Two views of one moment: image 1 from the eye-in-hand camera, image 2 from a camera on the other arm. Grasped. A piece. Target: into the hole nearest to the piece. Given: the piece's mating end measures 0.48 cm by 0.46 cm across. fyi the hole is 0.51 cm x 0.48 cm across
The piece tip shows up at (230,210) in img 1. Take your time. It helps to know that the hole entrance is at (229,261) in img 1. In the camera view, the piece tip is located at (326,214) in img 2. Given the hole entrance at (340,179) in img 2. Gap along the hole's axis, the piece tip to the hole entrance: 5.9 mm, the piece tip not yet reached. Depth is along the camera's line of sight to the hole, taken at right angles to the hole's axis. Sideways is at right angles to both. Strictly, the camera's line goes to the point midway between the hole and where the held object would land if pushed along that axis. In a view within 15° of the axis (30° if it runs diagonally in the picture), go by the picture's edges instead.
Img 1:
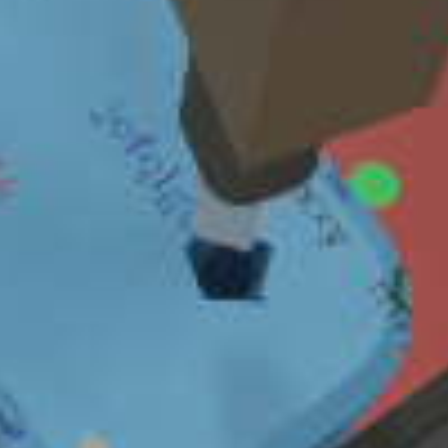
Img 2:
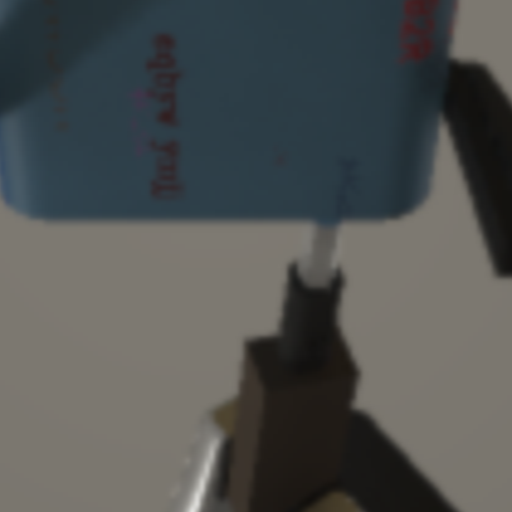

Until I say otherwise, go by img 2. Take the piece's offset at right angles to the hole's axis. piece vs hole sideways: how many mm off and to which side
1.3 mm, left

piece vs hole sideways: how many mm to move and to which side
1.3 mm, right

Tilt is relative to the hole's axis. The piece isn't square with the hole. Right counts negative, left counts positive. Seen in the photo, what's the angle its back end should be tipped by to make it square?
-4°

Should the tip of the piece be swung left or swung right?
It should be swung left.

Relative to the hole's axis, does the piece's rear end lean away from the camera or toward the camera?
away

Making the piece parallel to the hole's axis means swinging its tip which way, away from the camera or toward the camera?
away

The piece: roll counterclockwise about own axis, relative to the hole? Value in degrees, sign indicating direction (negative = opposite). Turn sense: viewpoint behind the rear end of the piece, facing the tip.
-16

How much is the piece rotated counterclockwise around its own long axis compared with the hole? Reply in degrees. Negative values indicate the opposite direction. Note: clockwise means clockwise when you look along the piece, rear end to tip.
-16
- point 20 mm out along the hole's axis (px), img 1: (288,142)
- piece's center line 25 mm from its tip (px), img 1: (270,34)
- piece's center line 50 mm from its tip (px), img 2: (287,442)
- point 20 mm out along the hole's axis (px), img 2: (330,292)
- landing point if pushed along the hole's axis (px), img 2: (329,179)
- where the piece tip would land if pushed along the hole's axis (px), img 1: (215,243)
